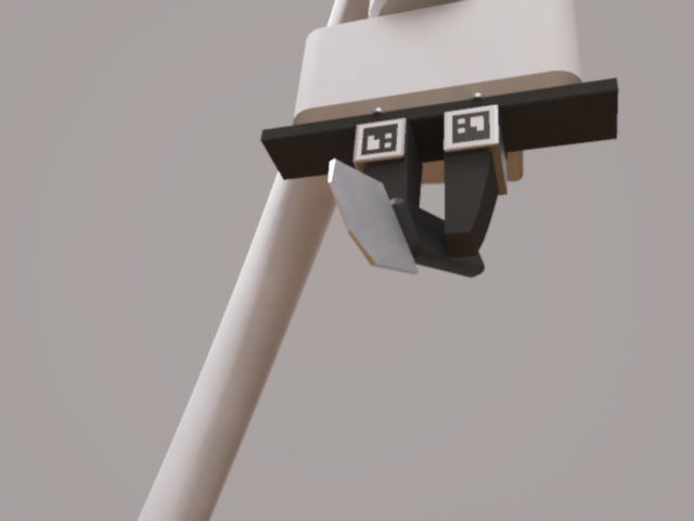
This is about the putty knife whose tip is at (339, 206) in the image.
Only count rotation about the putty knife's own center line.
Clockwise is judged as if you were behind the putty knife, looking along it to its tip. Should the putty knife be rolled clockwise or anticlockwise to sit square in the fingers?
anticlockwise
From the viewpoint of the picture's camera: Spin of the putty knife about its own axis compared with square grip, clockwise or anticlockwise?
anticlockwise
